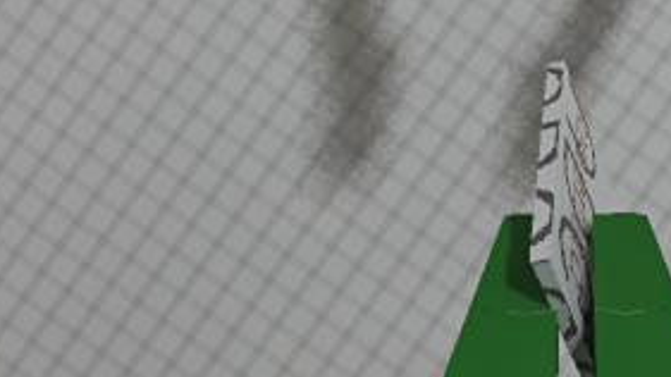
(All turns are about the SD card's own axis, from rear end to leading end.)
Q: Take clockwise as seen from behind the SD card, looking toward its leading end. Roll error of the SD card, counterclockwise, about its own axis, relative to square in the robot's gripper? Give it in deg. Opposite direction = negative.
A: +17
